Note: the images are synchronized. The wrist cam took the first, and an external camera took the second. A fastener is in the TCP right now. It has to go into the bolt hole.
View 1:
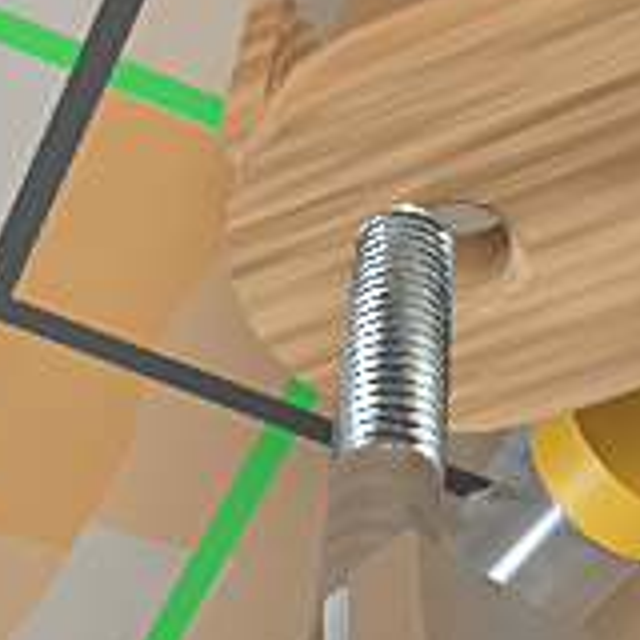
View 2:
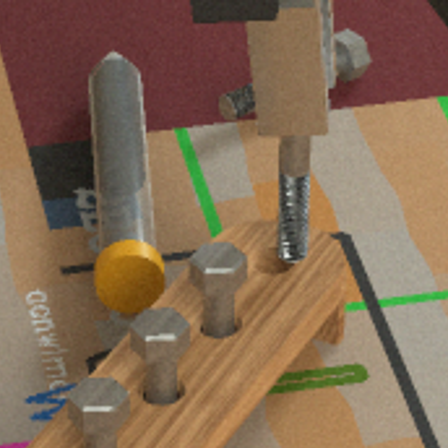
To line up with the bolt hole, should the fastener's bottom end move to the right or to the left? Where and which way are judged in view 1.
Right

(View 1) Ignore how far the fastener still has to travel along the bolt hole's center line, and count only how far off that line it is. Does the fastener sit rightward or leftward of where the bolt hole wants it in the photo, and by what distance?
Leftward, 3 mm

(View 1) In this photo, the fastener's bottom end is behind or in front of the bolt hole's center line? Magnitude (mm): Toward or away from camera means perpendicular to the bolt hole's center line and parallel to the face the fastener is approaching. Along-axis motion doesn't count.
2 mm in front

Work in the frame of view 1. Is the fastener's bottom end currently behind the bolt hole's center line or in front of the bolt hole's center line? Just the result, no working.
In front
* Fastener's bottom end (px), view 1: (405, 242)
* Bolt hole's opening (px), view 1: (457, 258)
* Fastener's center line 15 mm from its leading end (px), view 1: (390, 426)
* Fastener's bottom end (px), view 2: (292, 254)
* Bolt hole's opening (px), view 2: (272, 261)
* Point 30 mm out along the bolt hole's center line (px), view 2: (273, 123)
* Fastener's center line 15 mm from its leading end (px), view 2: (294, 187)
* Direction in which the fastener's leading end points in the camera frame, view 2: [0.03, 0.69, 0.73]
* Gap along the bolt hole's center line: 2 mm
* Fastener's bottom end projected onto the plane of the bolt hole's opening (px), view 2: (292, 261)
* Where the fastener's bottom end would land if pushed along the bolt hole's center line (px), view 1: (407, 224)
